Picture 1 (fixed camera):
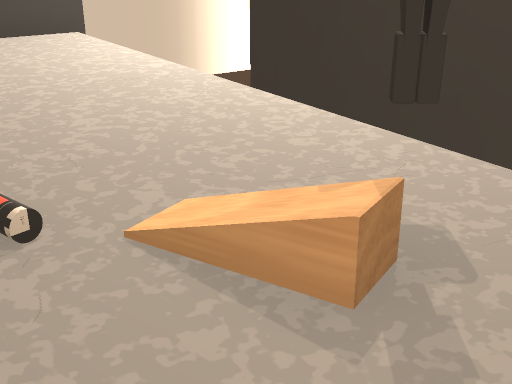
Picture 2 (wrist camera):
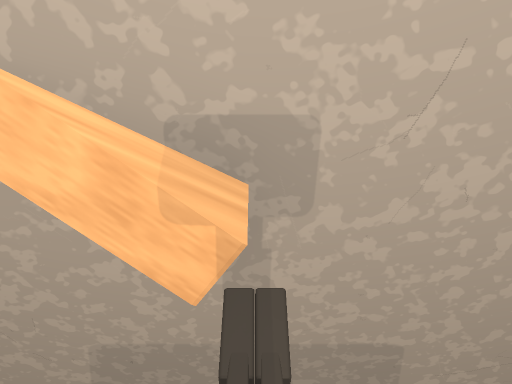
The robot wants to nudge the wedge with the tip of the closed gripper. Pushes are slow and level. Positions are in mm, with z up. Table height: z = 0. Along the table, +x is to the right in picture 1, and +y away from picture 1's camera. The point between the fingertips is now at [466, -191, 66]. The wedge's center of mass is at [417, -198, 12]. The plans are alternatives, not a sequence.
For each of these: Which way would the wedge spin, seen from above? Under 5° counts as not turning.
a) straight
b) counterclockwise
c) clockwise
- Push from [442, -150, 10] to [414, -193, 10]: b
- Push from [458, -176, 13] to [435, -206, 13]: c
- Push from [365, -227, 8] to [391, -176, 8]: c
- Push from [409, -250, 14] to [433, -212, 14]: b
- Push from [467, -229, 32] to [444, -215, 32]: a
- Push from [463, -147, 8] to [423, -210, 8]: c
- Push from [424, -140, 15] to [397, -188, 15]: b
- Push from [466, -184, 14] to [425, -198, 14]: c
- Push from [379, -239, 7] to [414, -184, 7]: c
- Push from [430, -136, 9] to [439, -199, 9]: c
